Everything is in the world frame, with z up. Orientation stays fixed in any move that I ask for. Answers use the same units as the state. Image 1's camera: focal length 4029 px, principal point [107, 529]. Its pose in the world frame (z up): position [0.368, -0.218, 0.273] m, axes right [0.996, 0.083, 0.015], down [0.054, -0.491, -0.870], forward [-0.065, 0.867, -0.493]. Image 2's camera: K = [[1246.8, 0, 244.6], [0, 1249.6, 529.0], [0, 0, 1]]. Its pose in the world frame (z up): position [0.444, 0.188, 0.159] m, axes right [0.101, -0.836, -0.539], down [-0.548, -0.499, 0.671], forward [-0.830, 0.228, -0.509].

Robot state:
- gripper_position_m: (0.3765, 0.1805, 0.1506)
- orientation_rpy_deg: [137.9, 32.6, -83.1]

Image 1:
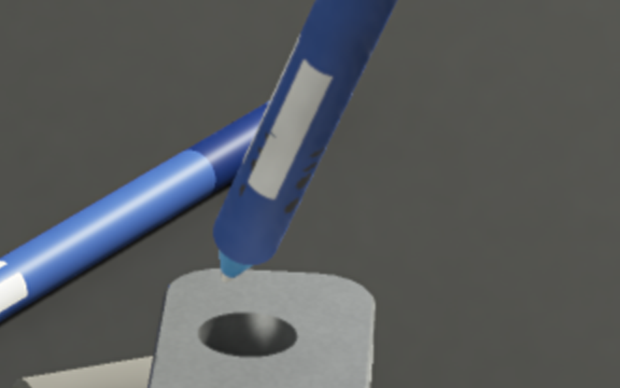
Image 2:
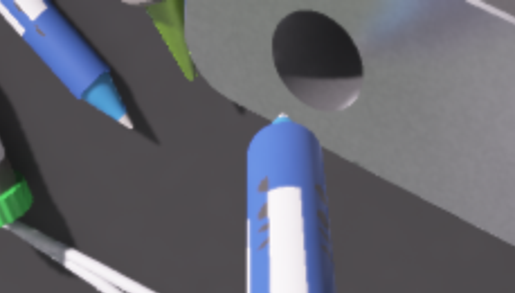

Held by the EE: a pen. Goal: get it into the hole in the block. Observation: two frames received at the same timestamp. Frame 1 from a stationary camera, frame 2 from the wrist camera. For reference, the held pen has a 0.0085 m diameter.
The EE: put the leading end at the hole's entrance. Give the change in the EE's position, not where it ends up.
(0.0031, 0.0004, -0.0078)
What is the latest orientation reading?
[137.9, 32.6, -83.1]
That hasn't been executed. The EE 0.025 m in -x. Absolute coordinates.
(0.3515, 0.1805, 0.1506)
